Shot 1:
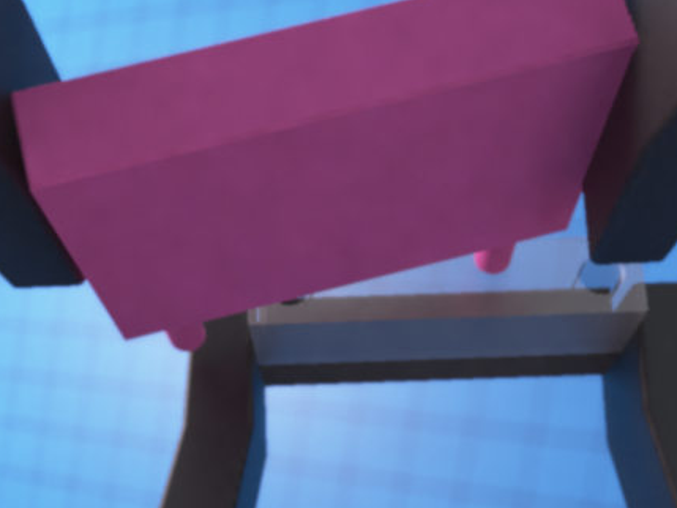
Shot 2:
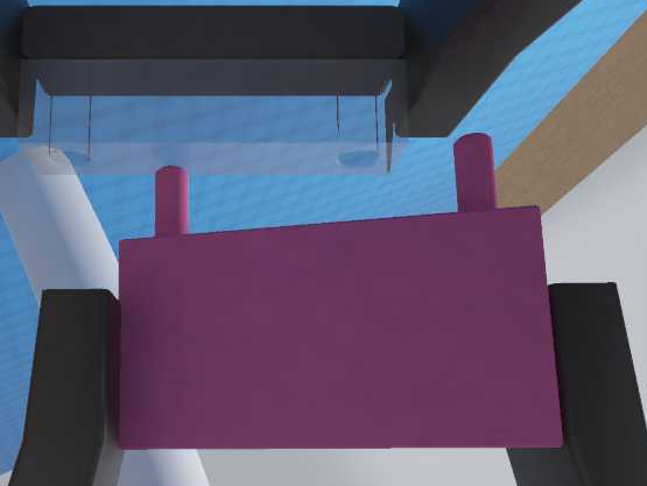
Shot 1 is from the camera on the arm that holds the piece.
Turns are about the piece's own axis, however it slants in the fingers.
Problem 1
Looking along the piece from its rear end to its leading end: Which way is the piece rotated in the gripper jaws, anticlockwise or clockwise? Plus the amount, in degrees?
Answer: Anticlockwise, 13°
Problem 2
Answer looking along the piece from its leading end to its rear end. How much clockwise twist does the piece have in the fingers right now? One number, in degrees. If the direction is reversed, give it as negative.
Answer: 13
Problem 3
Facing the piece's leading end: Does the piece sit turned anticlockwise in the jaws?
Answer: No
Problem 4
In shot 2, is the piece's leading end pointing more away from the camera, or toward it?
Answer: Away
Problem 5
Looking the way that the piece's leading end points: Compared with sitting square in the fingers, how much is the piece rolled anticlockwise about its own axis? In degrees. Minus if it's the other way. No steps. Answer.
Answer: 13
